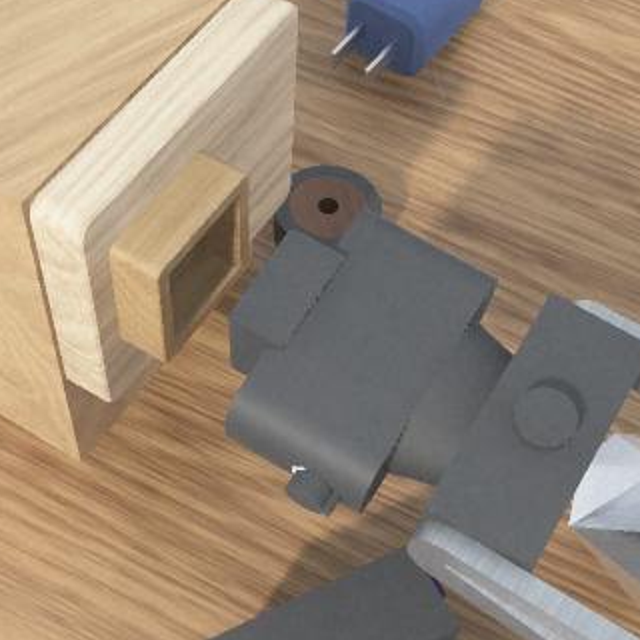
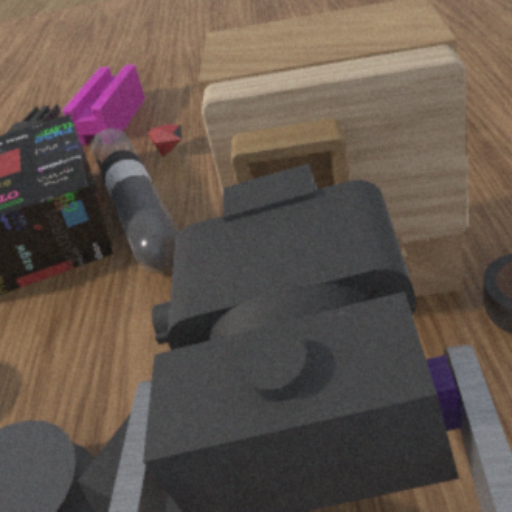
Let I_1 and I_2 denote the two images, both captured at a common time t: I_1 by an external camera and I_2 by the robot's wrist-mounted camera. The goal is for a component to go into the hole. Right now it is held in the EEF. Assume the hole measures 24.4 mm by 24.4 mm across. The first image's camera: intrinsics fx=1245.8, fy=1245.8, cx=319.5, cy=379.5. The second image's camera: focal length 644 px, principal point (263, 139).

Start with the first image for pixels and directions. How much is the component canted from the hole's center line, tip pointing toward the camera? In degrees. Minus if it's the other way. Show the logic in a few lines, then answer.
If it were straight, the component would be seen about 72° from end-on
It's seen about 76° from end-on
Its rear end leans 76 - 72 = 4° away from the camera, so its tip points toward the camera
Answer: 4
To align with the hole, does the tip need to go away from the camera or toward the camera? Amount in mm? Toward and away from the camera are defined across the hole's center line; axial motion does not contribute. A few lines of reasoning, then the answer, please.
The first image: tip at (259, 298), hole at (206, 270)
The second image: tip at (278, 206), hole at (295, 193)
Let g be the gap along the axis, d the offset away from the first image's camera, and s the offset downward in the first image
s ≈ -0.1 mm
In the first image it looks 12.2 mm out along the axis: 0.93 g + 0.36 d = 12.2
In the second image it looks -5.2 mm across the axis (right is positive): 0.58 d - 0.82 s = -5.2
Solving: g = 16.6 mm, d = -9.1 mm
Answer: away, 9.1 mm
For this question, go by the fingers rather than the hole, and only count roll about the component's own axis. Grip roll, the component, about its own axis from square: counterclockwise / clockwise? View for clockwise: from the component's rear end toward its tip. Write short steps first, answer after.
Across its tip, its midline runs from (229, 340) to (287, 257)
Square in the fingers, that would run from (229, 336) to (287, 261)
So it's rolled about 8° counterclockwise
Answer: counterclockwise
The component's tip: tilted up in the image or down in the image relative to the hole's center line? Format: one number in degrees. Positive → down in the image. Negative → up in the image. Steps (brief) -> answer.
Tip at (259, 298)
50 mm back along its center line: (468, 415)
If it were straight, that would be at (469, 411)
The difference has a component of 4.3 px down in the image
At about 4.98 px/mm, that's 4.3 / 4.98 = 0.9 mm
Its rear end leans asin(0.9 / 50) = 1° that way, so its tip points up in the image
Answer: -1
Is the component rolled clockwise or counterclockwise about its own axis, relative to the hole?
counterclockwise
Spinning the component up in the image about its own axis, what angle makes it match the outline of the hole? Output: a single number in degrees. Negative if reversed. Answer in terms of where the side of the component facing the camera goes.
8
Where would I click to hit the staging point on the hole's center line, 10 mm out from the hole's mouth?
(245, 291)
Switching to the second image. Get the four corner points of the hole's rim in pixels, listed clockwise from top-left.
(249, 166), (330, 153), (339, 218), (263, 230)
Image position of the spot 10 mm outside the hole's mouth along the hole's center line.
(297, 212)
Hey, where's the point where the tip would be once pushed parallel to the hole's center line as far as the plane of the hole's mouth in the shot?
(276, 174)
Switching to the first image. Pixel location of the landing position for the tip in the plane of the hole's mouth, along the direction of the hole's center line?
(193, 263)
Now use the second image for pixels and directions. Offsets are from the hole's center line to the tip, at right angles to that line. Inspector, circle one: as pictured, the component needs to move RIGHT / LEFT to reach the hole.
Right
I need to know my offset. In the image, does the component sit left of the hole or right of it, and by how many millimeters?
Left of it, 5.4 mm
